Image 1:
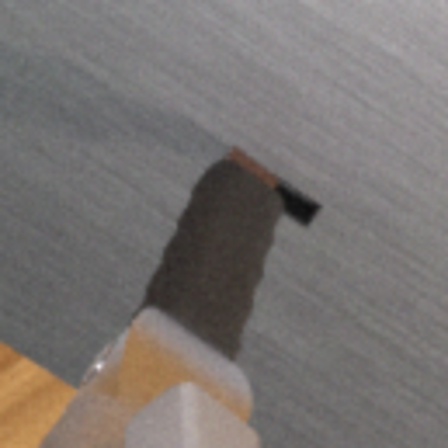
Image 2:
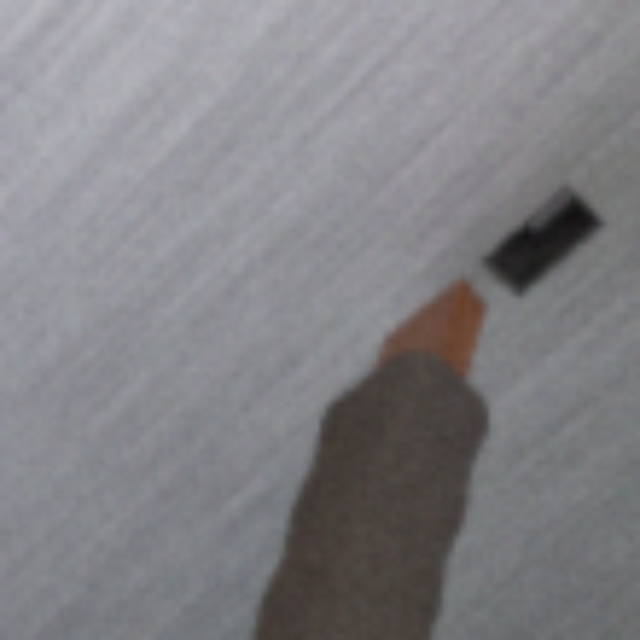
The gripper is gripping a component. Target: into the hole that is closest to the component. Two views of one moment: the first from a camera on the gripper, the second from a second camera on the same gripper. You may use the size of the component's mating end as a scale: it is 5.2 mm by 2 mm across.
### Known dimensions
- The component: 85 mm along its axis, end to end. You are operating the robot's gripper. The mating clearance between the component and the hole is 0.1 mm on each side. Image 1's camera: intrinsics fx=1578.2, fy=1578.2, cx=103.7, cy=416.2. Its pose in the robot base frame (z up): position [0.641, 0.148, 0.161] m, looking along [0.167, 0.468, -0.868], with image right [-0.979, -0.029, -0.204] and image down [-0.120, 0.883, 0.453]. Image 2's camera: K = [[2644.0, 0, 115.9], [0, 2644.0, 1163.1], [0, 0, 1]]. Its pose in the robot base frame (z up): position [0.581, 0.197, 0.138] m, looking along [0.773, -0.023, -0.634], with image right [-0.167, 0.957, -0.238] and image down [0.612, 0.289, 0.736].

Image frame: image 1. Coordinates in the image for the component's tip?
[250, 168]

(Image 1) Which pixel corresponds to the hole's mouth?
[288, 200]

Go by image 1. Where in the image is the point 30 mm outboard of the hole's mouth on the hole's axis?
[250, 325]

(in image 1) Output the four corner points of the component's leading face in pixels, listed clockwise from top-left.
[234, 144], [278, 177], [265, 192], [221, 160]

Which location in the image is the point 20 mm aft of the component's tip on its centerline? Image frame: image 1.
[220, 244]

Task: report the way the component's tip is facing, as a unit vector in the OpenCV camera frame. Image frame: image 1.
[0.20, -0.45, 0.87]

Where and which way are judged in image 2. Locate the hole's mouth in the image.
[541, 242]

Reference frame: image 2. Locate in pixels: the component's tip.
[436, 318]

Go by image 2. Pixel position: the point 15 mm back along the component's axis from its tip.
[384, 490]

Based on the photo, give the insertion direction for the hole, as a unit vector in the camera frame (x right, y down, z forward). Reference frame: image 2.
[0.24, -0.74, 0.63]

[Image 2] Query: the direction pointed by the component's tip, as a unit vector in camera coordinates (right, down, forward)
[0.24, -0.74, 0.63]

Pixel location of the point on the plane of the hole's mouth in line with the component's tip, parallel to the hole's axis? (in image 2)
[446, 284]

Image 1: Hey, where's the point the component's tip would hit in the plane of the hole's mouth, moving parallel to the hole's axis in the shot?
[254, 157]

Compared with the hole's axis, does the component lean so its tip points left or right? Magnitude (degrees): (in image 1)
0°

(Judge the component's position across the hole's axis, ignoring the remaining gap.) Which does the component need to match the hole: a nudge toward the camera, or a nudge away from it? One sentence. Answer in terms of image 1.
It needs a nudge away from the camera.

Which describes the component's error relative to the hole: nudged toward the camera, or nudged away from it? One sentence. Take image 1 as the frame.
It's nudged toward the camera.

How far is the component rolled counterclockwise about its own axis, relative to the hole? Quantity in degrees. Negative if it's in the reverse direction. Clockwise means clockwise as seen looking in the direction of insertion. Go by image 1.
-3

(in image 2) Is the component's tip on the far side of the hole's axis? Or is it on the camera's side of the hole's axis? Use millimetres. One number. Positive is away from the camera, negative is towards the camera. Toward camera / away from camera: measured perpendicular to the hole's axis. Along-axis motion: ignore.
4
